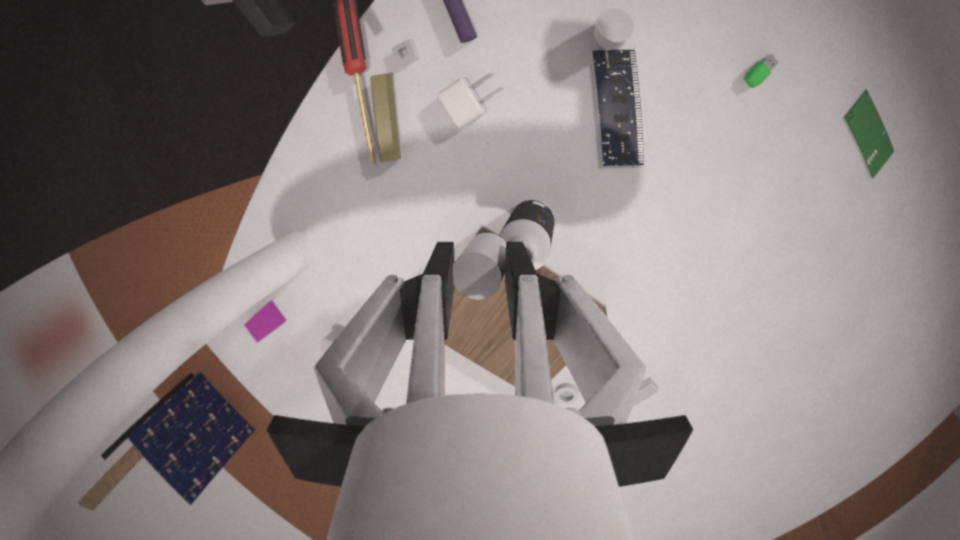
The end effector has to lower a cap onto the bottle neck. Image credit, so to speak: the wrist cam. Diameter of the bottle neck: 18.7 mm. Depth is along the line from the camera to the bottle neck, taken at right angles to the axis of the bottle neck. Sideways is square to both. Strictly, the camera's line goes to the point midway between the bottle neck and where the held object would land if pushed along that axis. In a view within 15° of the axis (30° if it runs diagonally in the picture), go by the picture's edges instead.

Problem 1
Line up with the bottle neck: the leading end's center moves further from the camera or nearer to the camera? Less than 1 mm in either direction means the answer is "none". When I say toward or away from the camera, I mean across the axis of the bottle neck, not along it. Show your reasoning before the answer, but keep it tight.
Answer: Leading end at (488,253), bottle neck at (519,257)
Gap along the axis ≈ 17.2 mm
Pushed straight on, it lands at (494,242)
Its miss has a component of 2.8 px nearer to the camera
Scale that way ≈ 1.61 px/mm
Offset = 2.8 / 1.61 = 1.7 mm
=> Further

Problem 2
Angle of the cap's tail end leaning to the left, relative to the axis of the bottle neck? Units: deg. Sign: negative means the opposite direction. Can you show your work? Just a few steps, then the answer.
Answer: Leading end at (488,253)
20 mm back along its center line: (480,269)
If it were straight, that would be at (479,269)
The difference has a component of 0.8 px to the right
At about 2.09 px/mm, that's 0.8 / 2.09 = 0.4 mm
Its tail end leans asin(0.4 / 20) = 1° that way, so its leading end points to the left
=> -1

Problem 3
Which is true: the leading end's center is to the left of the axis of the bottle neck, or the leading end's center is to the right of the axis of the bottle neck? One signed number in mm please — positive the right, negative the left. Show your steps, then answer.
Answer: Leading end at (488,253), bottle neck at (519,257)
Gap along the axis ≈ 17.2 mm
Pushed straight on, it lands at (494,242)
Its miss has a component of 28.6 px to the left
Scale that way ≈ 1.75 px/mm
Offset = 28.6 / 1.75 = 16.3 mm
=> -16.3
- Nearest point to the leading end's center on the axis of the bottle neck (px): (514,269)
